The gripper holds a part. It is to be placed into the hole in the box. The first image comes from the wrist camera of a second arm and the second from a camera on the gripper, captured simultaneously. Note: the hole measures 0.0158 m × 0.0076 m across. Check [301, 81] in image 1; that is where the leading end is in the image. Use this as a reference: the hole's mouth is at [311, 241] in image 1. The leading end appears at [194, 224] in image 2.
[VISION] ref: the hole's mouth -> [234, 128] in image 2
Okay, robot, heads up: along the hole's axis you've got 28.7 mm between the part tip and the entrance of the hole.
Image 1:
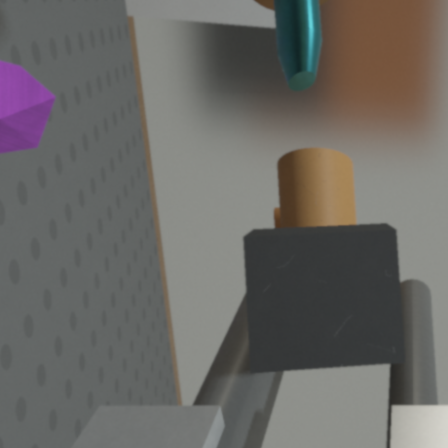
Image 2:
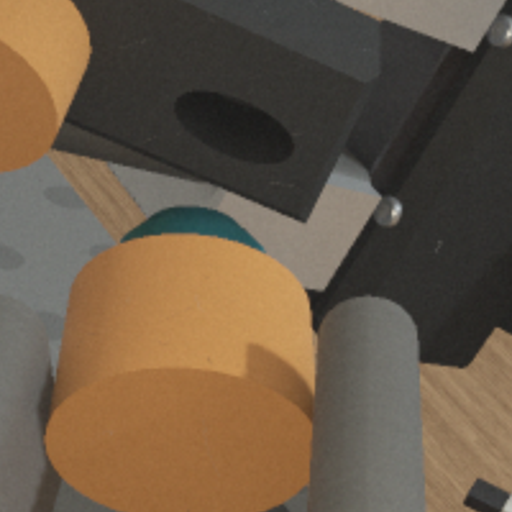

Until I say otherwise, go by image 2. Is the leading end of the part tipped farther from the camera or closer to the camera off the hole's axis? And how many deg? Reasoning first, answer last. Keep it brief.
Leading end at [194, 224]
30 mm back along its center line: [187, 381]
If it were straight, that would be at [162, 369]
The difference has a component of 7.2 px farther from the camera
At about 9.24 px/mm, that's 7.2 / 9.24 = 0.8 mm
Its back end leans asin(0.8 / 30) = 2° that way, so its leading end points closer to the camera
=> closer, 2°

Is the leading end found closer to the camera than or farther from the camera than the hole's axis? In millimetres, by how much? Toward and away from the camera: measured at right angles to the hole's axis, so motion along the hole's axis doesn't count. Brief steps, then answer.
Image 2: leading end at [194, 224], hole at [234, 128]
Image 1: leading end at [301, 81], hole at [311, 241]
Let g be the gap along the axis, d the offset away from image 2's camera, and s the offset to the right in image 2
s ≈ -2.2 mm
In image 2 it looks 10.8 mm out along the axis: 0.39 g + 0.92 d + 0.01 s = 10.8
In image 1 it looks 27.8 mm out along the axis: 0.98 g + 0.02 d + 0.18 s = 27.8
Solving: g = 28.8 mm, d = -0.4 mm
=> closer, 0.4 mm

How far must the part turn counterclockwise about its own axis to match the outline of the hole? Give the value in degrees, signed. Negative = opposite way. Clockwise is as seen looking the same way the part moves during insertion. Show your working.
Across its leading end, its midline runs from [151, 220] to [237, 228]
Matched to the hole, that would run from [154, 209] to [234, 239]
So it's rolled about 17° counterclockwise
=> -17

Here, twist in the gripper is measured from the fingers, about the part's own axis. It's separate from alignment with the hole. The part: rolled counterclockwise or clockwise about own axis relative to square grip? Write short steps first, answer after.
Across its leading end, its midline runs from [151, 220] to [237, 228]
Square in the fingers, that would run from [151, 225] to [237, 223]
So it's rolled about 8° clockwise
=> clockwise

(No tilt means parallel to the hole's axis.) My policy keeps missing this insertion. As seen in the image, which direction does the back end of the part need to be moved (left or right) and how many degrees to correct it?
Left, 5 degrees

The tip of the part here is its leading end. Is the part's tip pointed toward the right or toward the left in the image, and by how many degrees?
Toward the left, 5°
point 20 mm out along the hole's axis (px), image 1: [304, 125]
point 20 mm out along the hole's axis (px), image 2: [221, 197]
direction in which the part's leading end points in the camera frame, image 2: [-0.06, -0.59, 0.80]
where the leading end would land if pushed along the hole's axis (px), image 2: [217, 121]
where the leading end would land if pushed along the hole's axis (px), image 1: [311, 244]

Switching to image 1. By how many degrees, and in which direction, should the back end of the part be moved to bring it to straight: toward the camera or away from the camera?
5°, away from the camera

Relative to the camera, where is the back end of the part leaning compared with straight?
Toward the camera

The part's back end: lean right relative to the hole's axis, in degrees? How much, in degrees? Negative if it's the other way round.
-1
